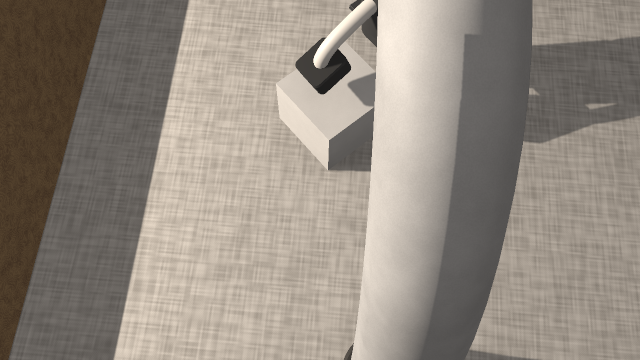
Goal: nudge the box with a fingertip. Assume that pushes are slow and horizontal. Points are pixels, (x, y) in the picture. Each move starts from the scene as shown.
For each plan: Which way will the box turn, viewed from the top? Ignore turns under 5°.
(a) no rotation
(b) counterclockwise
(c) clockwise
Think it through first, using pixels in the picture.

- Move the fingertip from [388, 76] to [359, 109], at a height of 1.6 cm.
Center of mass: [334, 105]
Looking along the push, its line passes 1.7 cm left of the center of mass.
Pushing on the left turns it clockwise.
Answer: c

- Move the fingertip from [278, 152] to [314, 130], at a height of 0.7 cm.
Center of mass: [334, 105]
The line of the push goes through the center of mass.
That leaves almost no lever to turn it.
Answer: a

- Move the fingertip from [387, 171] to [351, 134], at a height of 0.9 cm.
Center of mass: [334, 105]
Looking along the push, its line passes 0.1 cm right of the center of mass.
That leaves almost no lever to turn it.
Answer: a

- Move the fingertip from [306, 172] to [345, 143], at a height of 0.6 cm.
Center of mass: [334, 105]
Looking along the push, its line passes 3.0 cm right of the center of mass.
Pushing on the right turns it counterclockwise.
Answer: b

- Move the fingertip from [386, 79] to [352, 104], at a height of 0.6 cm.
Center of mass: [334, 105]
Looking along the push, its line passes 0.1 cm right of the center of mass.
That leaves almost no lever to turn it.
Answer: a
